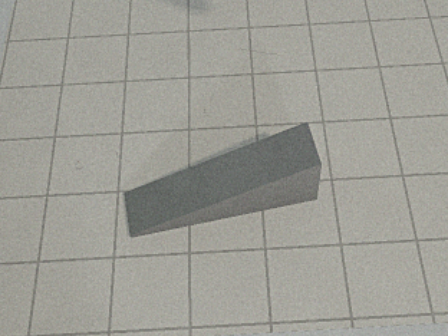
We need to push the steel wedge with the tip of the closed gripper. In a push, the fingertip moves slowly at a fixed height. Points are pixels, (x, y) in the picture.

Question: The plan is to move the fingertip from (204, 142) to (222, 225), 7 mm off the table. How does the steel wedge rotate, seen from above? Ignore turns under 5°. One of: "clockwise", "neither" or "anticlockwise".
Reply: anticlockwise
